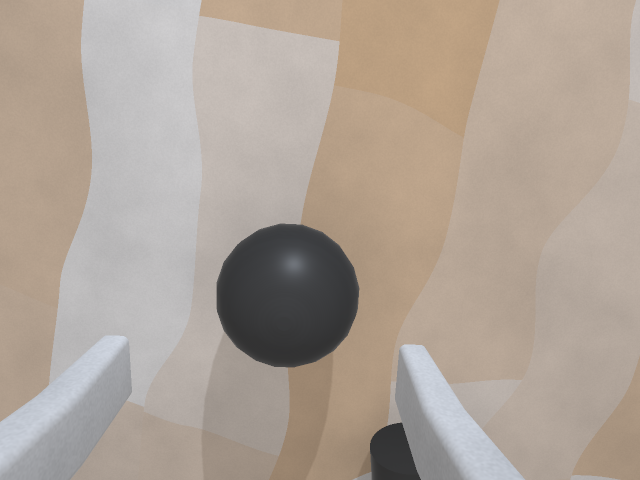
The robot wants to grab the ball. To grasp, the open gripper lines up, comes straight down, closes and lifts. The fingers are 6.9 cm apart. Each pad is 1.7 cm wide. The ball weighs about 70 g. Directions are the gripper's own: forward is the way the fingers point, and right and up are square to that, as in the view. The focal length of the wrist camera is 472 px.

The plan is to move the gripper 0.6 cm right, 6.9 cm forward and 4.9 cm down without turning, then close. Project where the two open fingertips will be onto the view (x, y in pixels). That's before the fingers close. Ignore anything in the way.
[213, 390] and [374, 395]

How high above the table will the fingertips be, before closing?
4.1 cm

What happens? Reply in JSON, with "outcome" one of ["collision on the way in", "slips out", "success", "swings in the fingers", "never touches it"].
{"outcome": "never touches it"}
